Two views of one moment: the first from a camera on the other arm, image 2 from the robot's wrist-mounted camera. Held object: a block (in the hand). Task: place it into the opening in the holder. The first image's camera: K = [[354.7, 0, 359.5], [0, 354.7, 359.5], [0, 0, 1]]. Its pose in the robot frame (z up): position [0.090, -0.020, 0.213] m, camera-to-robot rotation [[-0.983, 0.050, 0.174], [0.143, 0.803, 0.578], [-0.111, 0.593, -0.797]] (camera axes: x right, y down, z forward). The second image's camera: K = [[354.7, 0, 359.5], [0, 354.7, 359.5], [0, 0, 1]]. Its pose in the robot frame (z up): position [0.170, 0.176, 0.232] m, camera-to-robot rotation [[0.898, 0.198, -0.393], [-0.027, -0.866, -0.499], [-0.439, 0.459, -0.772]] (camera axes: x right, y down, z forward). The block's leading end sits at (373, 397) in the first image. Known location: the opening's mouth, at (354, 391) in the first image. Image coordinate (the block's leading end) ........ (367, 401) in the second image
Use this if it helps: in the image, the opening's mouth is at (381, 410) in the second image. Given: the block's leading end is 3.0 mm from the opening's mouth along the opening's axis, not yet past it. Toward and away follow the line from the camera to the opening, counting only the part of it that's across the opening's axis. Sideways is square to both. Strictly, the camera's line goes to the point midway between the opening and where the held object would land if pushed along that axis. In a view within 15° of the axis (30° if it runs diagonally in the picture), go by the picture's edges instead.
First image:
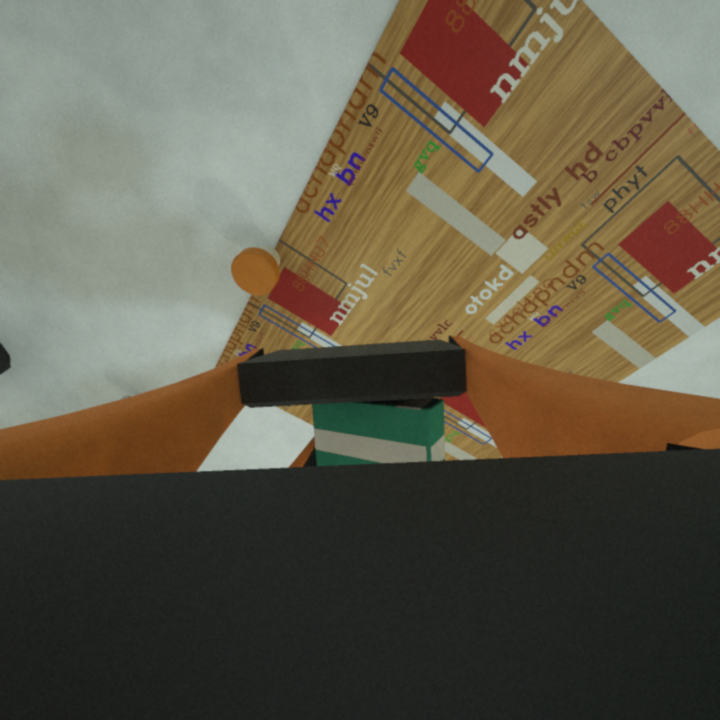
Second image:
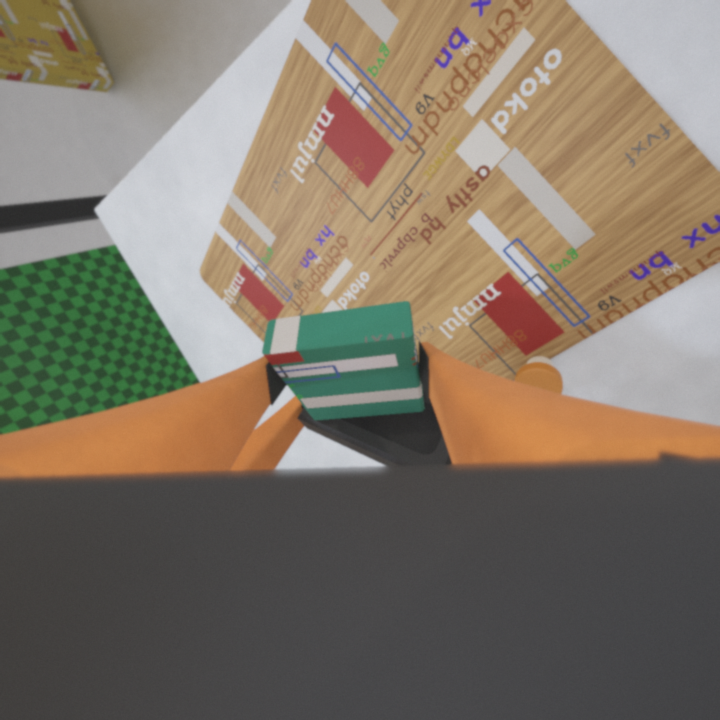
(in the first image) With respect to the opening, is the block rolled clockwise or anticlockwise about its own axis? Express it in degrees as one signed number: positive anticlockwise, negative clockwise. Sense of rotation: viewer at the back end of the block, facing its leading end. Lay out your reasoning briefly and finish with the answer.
Across its leading end, its midline runs from (322, 392) to (436, 403)
Matched to the opening, that would run from (309, 400) to (439, 395)
So it's rolled about 28° anticlockwise
Final answer: 28

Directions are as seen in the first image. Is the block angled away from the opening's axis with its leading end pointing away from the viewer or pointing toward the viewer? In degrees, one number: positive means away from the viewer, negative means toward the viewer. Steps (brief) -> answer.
Leading end at (373, 397)
20 mm back along its center line: (376, 445)
If it were straight, that would be at (377, 446)
The difference has a component of 0.4 px away from the viewer
At about 0.89 px/mm, that's 0.4 / 0.89 = 0.4 mm
Its back end leans asin(0.4 / 20) = 1° that way, so its leading end points toward the viewer
Final answer: -1

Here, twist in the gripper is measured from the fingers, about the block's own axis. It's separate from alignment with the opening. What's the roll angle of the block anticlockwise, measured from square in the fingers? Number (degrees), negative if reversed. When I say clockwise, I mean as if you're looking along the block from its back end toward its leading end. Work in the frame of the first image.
-1

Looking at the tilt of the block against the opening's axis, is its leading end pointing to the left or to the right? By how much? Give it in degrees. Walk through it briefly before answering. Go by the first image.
Leading end at (373, 397)
20 mm back along its center line: (376, 445)
If it were straight, that would be at (377, 446)
The difference has a component of 0.8 px to the left
At about 2.47 px/mm, that's 0.8 / 2.47 = 0.3 mm
Its back end leans asin(0.3 / 20) = 1° that way, so its leading end points to the right
Final answer: 1° right

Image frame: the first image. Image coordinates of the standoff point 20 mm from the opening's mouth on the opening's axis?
(358, 440)

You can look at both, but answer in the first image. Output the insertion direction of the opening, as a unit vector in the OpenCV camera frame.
[-0.07, -0.99, -0.12]

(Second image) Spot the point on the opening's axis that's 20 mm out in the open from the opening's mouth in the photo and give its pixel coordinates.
(372, 391)

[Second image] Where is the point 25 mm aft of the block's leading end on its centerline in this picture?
(355, 374)

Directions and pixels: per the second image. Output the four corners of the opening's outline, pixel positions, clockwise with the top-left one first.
(340, 371), (452, 411), (432, 458), (318, 409)

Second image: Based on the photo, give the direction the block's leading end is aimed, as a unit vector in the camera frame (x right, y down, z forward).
[0.21, 0.54, 0.81]

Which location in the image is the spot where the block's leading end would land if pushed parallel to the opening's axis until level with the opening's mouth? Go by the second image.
(368, 403)

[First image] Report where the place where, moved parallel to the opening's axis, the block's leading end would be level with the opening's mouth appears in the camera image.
(373, 390)
